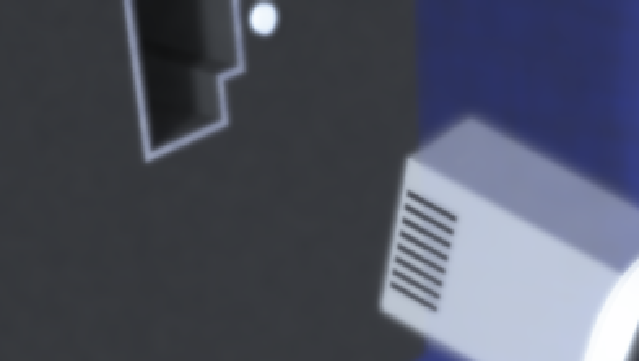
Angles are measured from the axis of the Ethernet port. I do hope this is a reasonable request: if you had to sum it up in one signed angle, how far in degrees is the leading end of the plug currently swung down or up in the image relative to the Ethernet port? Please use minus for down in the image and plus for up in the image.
+12°
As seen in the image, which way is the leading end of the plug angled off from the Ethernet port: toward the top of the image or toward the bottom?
top
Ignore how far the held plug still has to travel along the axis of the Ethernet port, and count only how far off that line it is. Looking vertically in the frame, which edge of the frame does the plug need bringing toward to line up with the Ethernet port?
The top edge
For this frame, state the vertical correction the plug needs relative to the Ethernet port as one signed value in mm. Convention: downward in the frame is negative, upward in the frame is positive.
+5.5 mm
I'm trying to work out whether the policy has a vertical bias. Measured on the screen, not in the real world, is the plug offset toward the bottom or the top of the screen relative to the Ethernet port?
Bottom
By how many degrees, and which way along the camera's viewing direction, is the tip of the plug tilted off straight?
9° toward the camera
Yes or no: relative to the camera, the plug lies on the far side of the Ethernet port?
No
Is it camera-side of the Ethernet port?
Yes.
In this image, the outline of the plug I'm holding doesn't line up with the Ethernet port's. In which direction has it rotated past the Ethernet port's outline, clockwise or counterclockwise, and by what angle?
Counterclockwise, 3°.
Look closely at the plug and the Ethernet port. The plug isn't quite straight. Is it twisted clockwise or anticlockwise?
anticlockwise
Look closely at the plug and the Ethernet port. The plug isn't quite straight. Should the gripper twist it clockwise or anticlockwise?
clockwise
